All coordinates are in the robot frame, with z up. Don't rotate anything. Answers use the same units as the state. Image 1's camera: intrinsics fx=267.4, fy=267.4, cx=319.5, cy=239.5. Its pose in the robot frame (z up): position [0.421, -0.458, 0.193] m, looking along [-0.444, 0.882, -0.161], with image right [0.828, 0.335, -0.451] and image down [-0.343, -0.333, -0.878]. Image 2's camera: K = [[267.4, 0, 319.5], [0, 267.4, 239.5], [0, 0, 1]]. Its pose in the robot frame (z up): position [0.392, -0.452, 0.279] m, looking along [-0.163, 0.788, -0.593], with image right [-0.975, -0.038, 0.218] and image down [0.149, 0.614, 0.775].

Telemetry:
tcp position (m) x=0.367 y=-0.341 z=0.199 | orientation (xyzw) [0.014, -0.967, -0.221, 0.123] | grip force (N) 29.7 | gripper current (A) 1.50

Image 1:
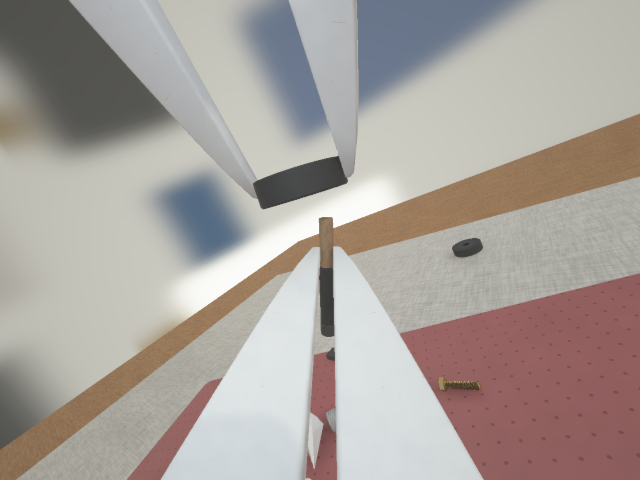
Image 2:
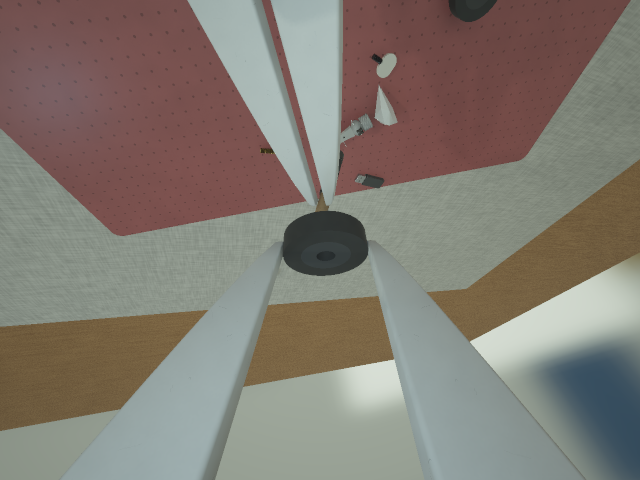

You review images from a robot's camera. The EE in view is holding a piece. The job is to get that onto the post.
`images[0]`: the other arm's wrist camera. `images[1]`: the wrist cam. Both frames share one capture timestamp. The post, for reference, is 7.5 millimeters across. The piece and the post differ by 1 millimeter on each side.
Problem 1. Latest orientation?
[0.014, -0.967, -0.221, 0.123]
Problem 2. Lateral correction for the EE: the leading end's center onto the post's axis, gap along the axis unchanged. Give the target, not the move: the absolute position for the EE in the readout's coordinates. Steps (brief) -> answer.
Now at x=0.367 y=-0.341 z=0.199
Move by x=0.006 y=0.010 z=-0.004
x: 0.367 + 0.006 = 0.373
y: -0.341 + 0.010 = -0.331
z: 0.199 - 0.004 = 0.195
So: x=0.373 y=-0.331 z=0.195
